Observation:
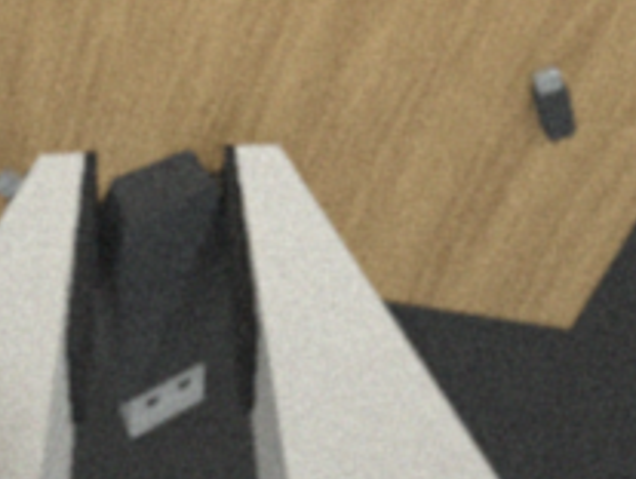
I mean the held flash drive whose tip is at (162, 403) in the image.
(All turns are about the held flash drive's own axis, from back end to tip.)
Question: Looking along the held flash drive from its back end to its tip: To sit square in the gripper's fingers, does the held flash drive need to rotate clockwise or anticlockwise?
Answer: clockwise
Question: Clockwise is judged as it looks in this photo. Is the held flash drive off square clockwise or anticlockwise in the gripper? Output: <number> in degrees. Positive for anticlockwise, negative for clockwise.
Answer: +24
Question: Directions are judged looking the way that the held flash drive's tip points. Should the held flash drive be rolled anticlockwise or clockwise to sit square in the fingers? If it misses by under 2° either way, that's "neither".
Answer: clockwise
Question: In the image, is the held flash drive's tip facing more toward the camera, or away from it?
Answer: away
